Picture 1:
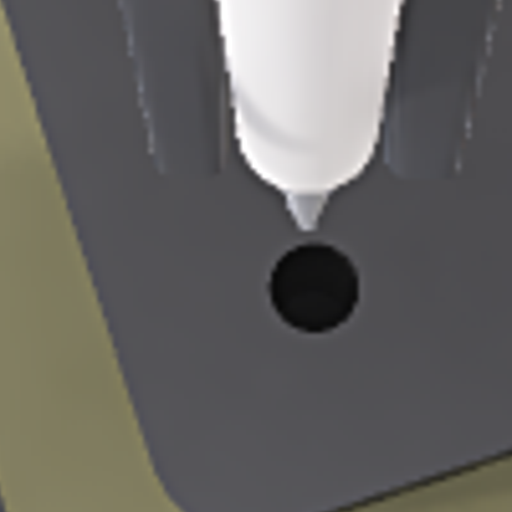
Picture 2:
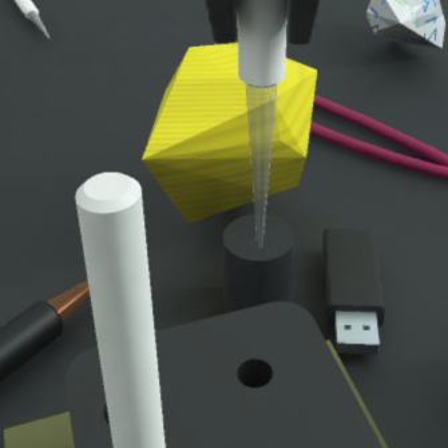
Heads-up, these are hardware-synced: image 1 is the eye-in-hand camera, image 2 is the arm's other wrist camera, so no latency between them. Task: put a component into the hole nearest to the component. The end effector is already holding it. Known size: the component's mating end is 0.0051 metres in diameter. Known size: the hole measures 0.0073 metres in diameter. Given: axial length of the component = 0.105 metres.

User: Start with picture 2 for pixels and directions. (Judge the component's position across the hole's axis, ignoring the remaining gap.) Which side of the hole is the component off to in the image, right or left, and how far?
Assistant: Right, 0.7 mm
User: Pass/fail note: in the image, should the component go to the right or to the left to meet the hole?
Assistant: To the left
